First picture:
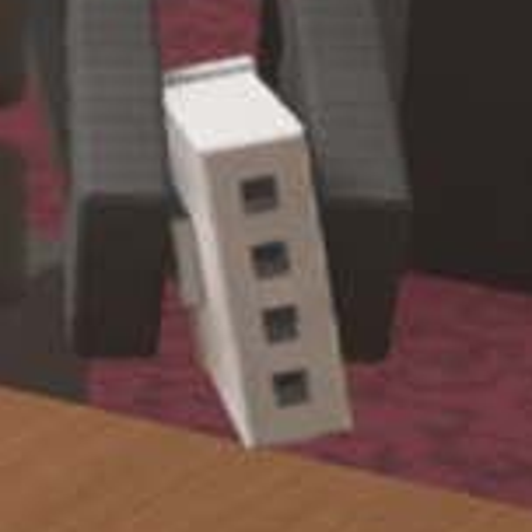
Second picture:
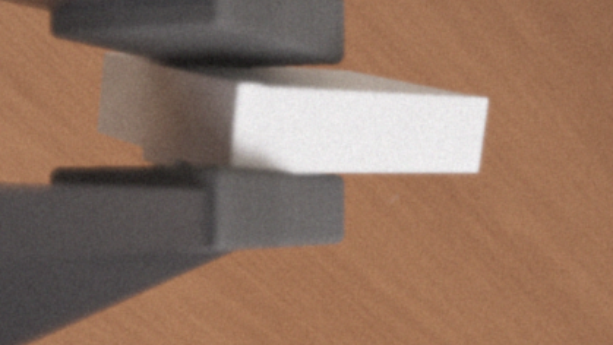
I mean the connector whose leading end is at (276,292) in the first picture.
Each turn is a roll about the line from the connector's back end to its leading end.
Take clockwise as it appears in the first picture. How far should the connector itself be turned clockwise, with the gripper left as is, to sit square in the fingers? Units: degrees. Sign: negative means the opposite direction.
12.0
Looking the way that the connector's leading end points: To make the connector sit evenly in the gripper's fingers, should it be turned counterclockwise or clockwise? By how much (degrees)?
12.0° counterclockwise
